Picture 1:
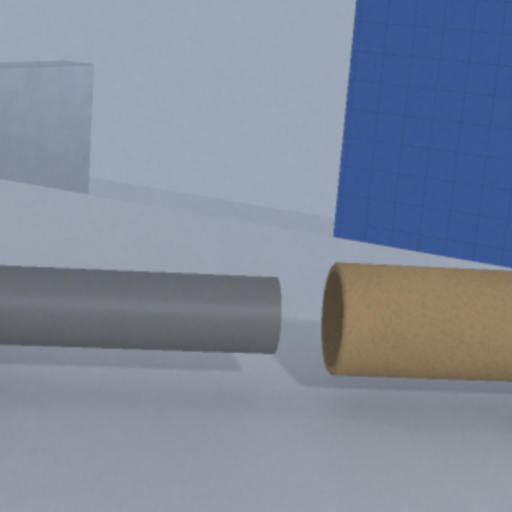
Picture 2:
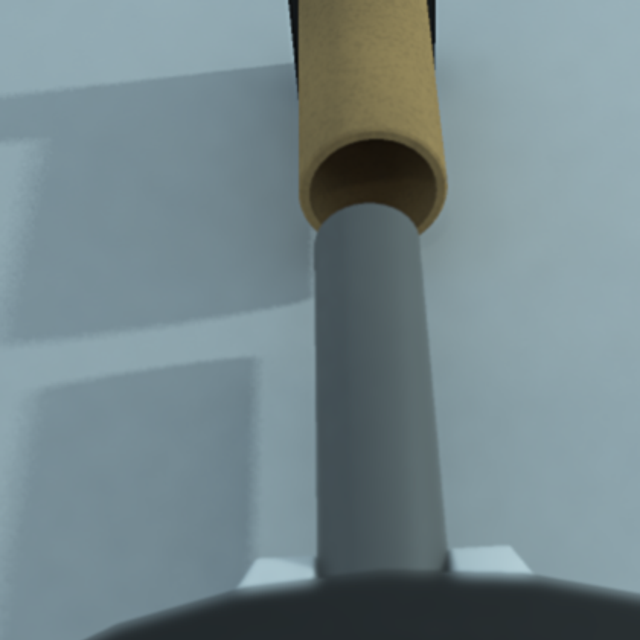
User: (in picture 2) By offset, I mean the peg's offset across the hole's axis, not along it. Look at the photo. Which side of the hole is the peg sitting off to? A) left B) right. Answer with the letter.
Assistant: A
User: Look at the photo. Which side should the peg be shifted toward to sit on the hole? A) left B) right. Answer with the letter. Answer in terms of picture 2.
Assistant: B
